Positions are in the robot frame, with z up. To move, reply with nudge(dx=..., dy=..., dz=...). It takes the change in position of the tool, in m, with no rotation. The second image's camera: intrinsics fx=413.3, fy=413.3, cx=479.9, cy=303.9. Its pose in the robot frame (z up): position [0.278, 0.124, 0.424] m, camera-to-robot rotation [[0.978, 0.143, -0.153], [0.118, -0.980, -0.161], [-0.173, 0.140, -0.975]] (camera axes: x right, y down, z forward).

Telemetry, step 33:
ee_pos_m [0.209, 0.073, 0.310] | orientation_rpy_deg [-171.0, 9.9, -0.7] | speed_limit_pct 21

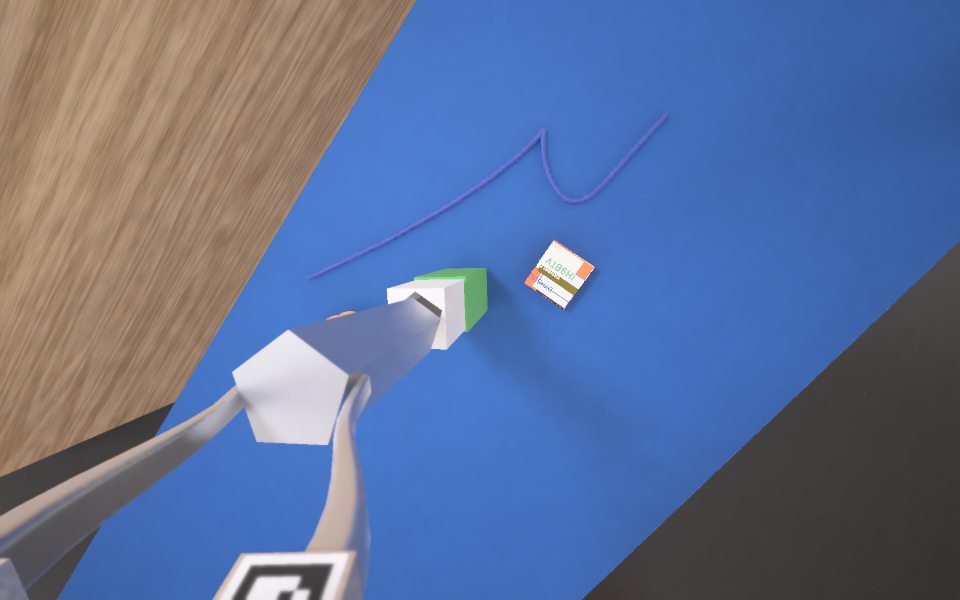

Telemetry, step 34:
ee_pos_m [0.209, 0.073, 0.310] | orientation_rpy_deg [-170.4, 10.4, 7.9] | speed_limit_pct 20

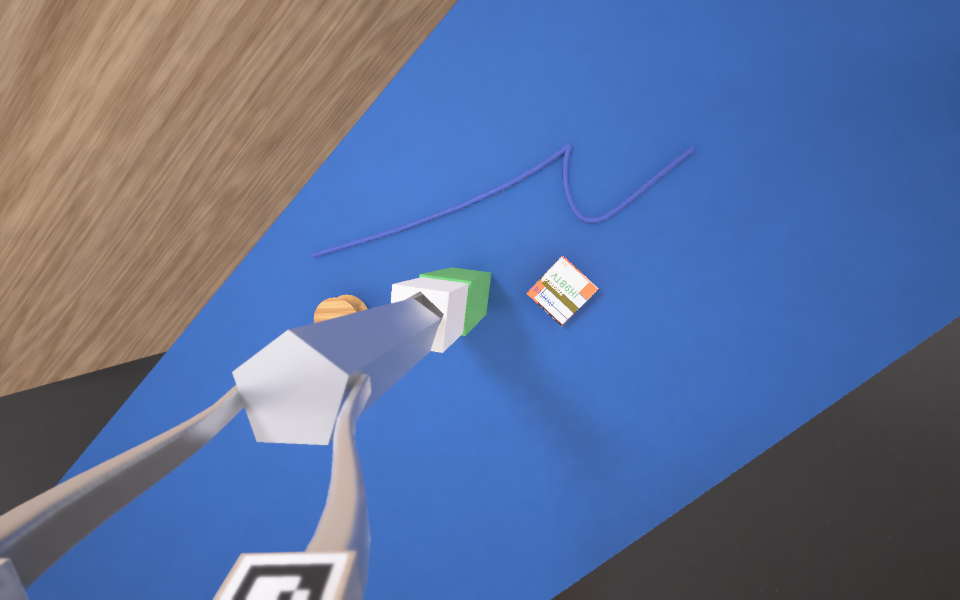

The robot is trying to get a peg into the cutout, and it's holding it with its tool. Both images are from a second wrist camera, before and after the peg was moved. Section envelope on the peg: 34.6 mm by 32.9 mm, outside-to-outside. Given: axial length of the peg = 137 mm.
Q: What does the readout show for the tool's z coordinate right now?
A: 0.310
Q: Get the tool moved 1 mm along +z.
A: nudge(dx=0.000, dy=0.000, dz=0.001)
